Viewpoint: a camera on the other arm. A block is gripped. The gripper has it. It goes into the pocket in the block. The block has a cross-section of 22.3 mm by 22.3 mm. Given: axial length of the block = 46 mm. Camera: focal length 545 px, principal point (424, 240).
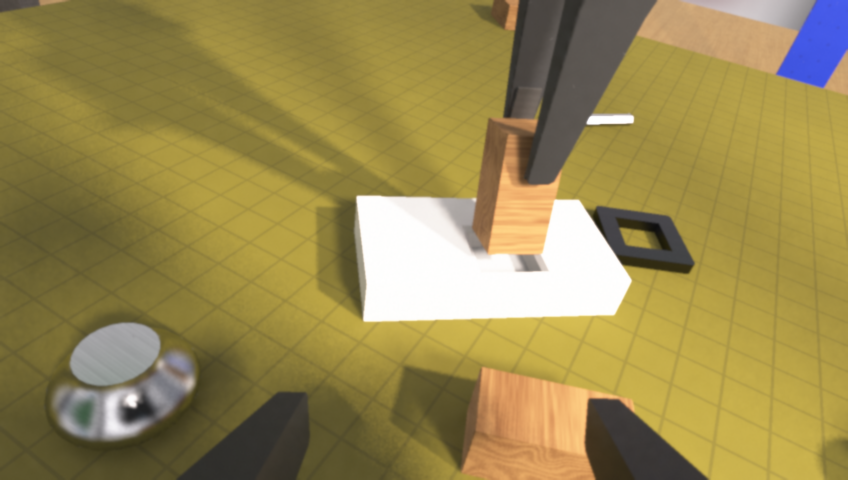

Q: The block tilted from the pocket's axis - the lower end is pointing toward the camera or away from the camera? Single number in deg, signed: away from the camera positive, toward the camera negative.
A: -10
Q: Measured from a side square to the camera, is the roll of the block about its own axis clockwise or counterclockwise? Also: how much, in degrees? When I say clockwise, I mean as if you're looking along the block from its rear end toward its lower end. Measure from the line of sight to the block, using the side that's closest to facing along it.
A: Counterclockwise, 23°
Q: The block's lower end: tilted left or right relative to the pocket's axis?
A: Right
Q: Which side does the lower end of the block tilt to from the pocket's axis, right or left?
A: Right
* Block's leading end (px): (506, 241)
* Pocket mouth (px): (504, 247)
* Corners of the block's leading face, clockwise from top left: (472, 229), (522, 229), (541, 254), (488, 254)
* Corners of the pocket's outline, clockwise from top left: (467, 228), (524, 228), (543, 268), (481, 269)
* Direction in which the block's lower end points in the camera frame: [-0.10, 0.89, 0.45]
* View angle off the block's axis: 64°
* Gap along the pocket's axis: 3 mm
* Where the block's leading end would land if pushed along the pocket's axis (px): (504, 247)
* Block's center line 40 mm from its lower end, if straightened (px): (531, 153)
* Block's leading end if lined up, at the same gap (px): (506, 241)
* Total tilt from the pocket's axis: 11°
